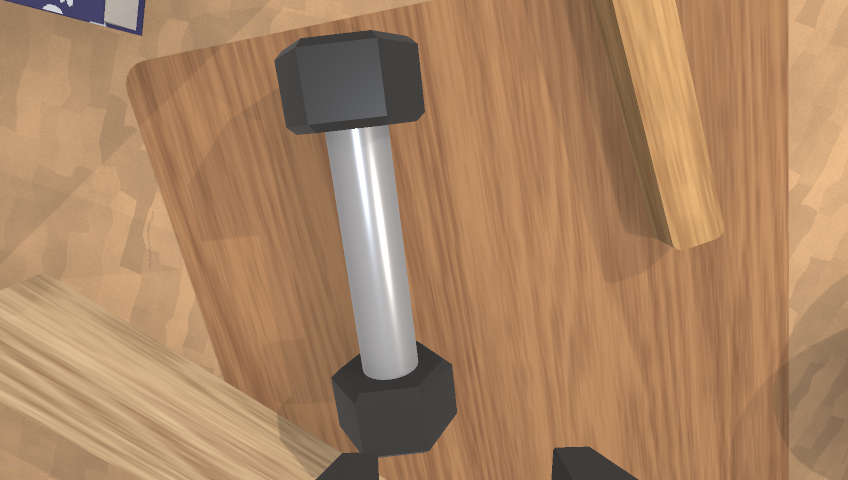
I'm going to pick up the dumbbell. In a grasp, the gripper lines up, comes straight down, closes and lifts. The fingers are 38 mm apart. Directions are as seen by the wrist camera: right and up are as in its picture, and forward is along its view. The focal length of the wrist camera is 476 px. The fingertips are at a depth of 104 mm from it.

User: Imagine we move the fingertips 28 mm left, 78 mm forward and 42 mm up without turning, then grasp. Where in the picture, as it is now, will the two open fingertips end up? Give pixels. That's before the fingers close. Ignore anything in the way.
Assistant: [325, 264] and [424, 262]

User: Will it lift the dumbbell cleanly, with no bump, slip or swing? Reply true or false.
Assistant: false

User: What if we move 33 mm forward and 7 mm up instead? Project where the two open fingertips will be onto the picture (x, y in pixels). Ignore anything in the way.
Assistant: [389, 394] and [521, 391]

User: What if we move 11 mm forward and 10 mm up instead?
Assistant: [383, 408] and [539, 404]

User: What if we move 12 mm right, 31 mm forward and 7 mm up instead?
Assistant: [433, 395] and [566, 392]
